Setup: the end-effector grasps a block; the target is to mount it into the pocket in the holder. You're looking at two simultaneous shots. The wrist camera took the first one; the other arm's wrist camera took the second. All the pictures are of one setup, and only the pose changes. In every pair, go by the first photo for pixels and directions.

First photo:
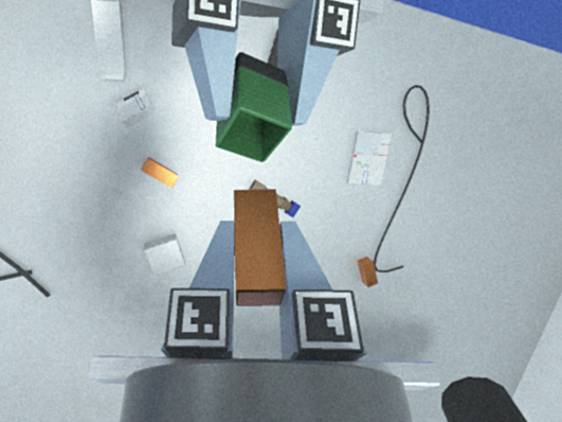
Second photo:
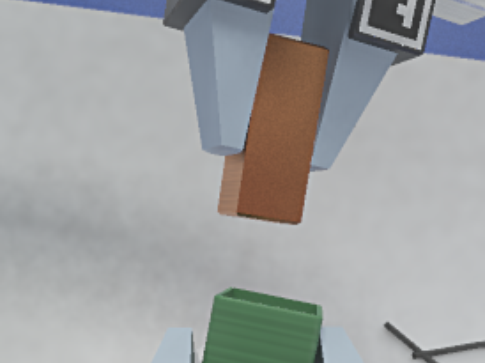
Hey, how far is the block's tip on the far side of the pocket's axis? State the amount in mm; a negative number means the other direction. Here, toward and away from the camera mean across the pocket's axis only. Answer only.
16.1
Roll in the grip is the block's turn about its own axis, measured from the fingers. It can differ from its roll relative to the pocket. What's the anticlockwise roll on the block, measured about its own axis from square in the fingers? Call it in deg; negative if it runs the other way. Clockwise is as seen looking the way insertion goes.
0.0
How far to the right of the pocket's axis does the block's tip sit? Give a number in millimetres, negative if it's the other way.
0.1
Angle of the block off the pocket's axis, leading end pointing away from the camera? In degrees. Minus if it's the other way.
-1.0
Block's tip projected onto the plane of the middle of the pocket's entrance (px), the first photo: (253, 166)

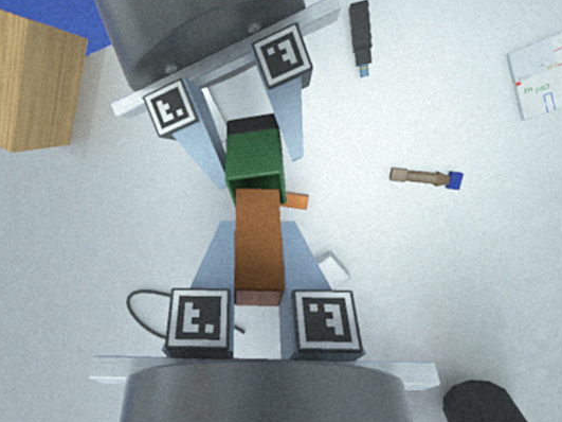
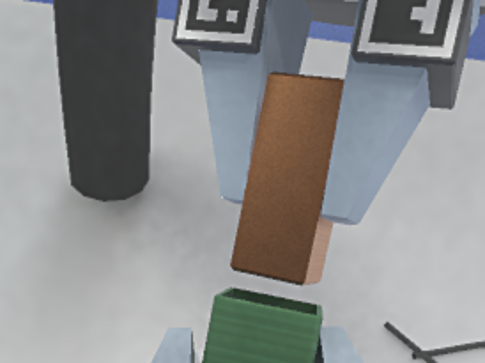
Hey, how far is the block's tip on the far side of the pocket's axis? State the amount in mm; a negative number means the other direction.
-2.0
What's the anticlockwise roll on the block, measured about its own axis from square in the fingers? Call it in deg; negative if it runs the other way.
0.0
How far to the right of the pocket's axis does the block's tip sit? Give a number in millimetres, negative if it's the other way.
-0.4
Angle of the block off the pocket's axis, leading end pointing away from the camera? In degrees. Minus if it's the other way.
-0.1
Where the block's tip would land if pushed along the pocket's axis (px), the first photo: (256, 189)

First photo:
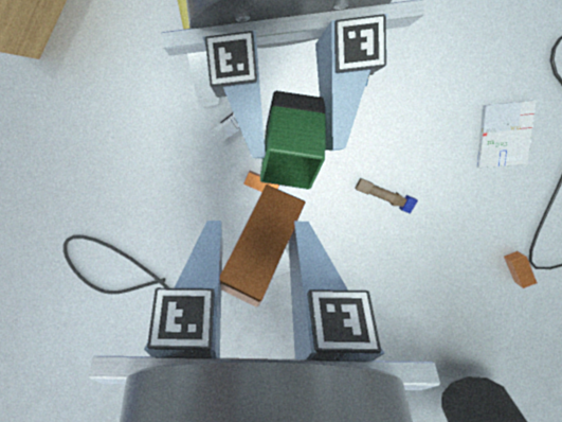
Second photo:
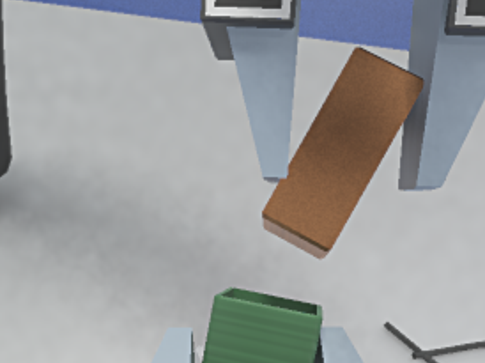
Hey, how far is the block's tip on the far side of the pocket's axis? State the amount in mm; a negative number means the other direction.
0.3
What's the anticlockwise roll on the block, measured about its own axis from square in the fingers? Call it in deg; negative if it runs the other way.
-0.9
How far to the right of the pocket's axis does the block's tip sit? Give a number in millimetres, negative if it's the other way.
-1.9
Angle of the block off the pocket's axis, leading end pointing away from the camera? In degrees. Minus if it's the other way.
-6.4
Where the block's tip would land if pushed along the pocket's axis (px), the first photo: (285, 171)

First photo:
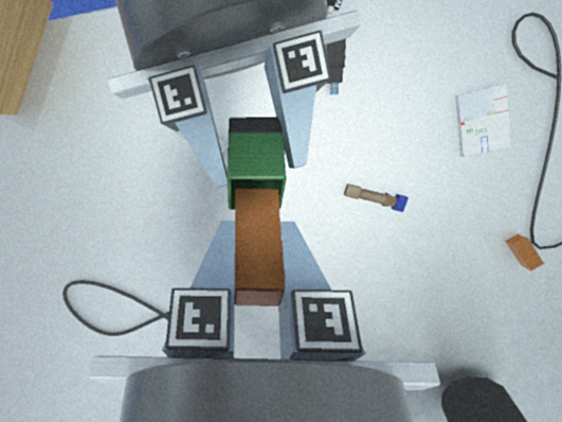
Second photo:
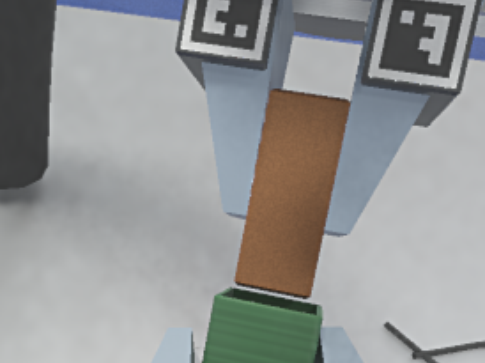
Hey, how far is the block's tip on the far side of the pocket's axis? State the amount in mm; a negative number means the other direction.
0.0
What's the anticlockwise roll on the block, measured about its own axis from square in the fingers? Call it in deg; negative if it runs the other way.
0.0
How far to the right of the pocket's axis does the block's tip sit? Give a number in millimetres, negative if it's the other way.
0.0
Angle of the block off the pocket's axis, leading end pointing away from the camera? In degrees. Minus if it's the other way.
0.0
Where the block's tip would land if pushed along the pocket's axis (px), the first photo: (255, 195)
